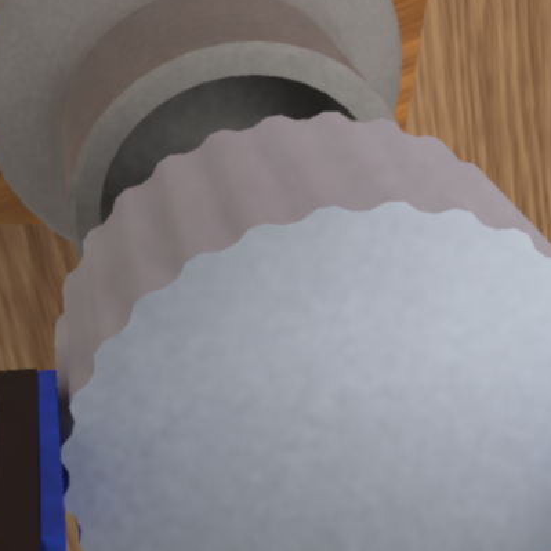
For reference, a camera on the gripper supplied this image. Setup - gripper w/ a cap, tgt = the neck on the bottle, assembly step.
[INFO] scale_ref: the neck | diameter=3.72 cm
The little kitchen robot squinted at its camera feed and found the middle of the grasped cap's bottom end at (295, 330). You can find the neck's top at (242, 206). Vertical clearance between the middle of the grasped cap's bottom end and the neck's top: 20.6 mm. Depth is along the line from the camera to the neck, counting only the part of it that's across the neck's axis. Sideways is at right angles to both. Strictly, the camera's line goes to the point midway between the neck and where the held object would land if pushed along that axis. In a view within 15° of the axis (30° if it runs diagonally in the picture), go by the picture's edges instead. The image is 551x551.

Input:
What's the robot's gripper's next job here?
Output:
It's lined up and straight, so slide it straight on.
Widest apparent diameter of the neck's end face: 334 px
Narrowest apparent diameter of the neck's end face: 286 px
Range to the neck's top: 10.3 cm
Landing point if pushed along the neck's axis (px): (243, 206)
